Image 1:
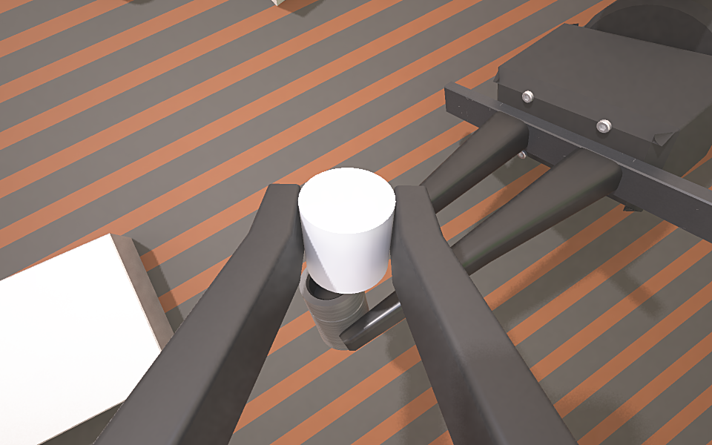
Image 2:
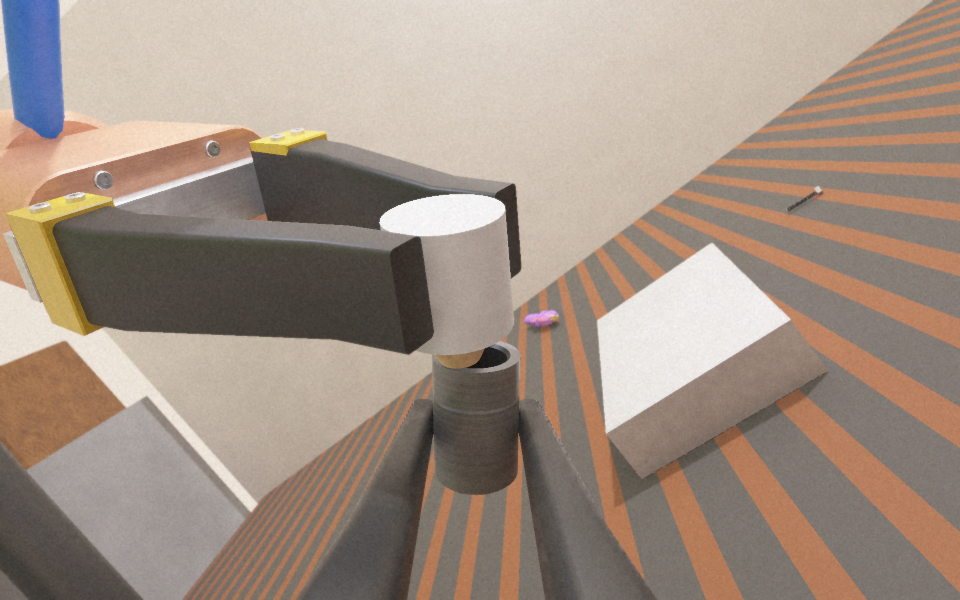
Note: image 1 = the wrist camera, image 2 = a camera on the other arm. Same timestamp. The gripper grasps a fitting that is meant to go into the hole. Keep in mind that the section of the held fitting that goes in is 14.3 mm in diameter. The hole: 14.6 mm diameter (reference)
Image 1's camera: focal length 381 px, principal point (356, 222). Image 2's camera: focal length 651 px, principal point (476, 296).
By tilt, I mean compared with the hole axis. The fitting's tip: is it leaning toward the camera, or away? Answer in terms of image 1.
away
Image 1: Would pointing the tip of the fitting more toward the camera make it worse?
No
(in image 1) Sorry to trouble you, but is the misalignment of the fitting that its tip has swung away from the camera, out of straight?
Yes
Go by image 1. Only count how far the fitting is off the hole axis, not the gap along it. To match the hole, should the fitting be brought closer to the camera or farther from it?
Farther
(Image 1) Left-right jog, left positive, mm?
6.1 mm
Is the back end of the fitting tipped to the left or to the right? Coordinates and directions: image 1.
right
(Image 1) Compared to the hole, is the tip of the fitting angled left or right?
Left.
